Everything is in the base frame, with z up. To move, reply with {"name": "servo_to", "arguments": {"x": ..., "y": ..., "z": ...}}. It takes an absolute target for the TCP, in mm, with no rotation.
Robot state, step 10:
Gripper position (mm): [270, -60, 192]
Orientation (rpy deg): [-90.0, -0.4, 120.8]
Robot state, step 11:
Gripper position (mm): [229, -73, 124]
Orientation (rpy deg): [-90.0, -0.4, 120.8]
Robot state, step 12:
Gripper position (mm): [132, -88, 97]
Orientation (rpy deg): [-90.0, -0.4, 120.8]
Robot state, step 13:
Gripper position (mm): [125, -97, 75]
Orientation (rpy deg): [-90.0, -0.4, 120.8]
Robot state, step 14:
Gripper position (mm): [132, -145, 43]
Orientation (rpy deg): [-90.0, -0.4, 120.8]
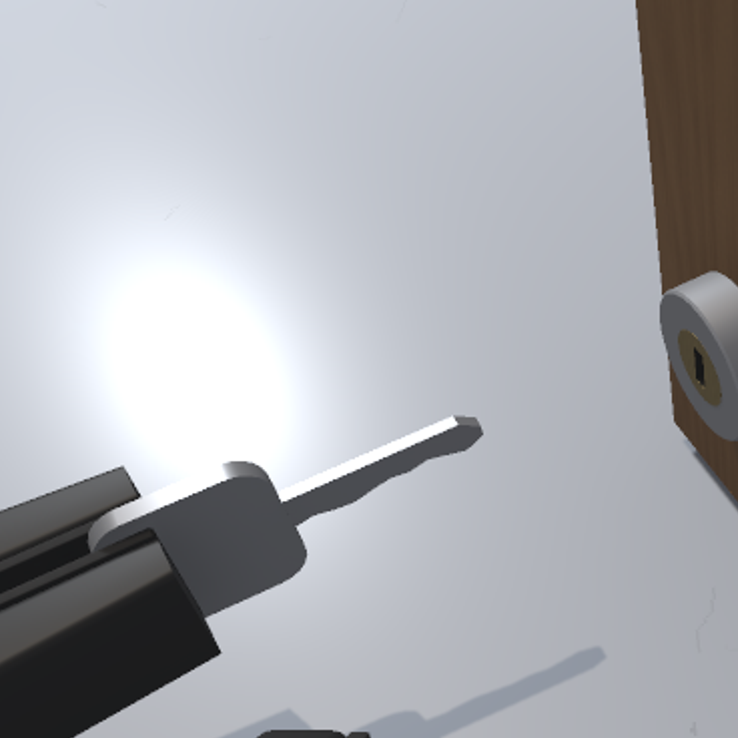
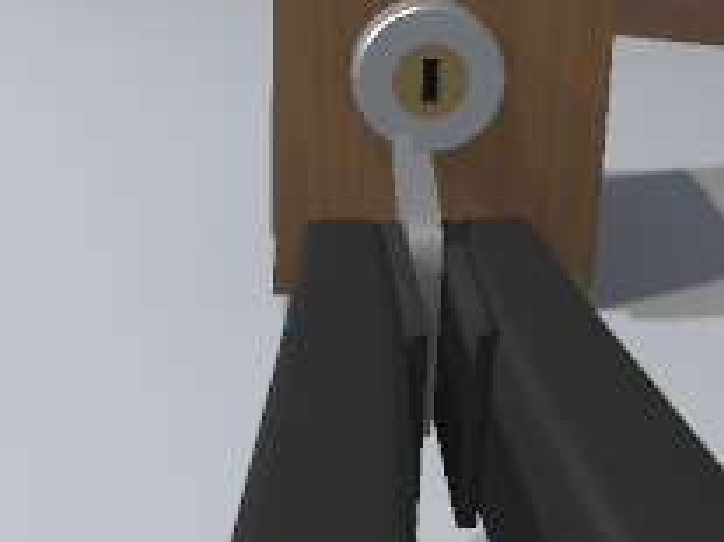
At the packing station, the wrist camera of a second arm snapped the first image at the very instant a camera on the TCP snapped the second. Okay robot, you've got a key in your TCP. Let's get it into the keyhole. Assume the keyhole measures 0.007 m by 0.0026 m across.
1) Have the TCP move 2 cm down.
{"name": "servo_to", "arguments": {"x": 132, "y": -145, "z": 23}}
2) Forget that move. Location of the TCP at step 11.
[229, -73, 124]
